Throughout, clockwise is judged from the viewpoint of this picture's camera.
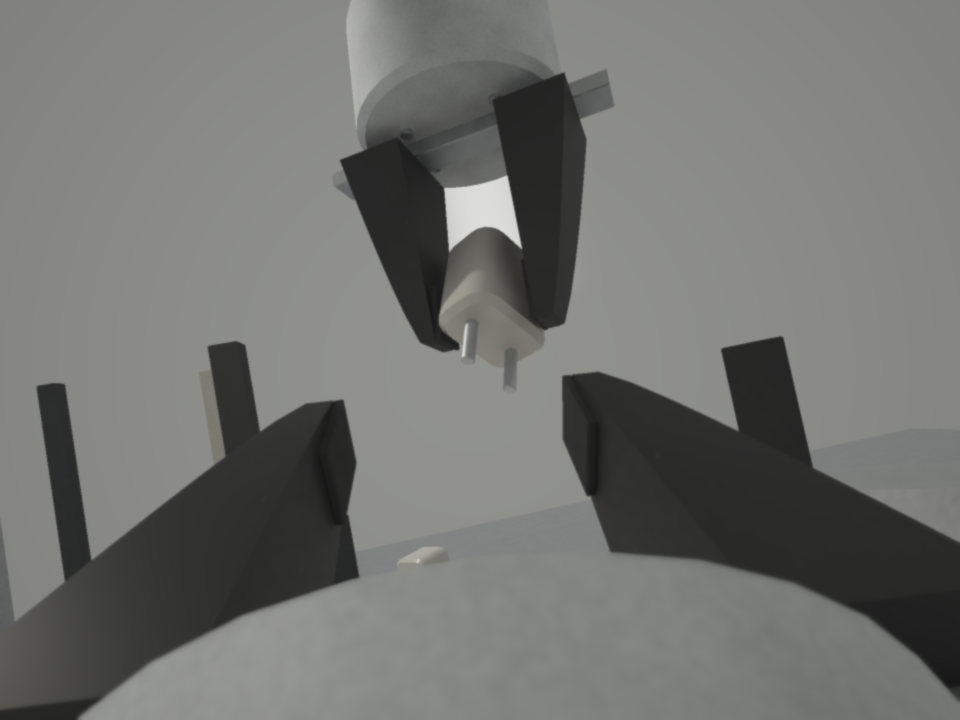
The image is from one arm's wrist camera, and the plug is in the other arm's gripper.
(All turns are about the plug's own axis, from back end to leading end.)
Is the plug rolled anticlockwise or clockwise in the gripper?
anticlockwise
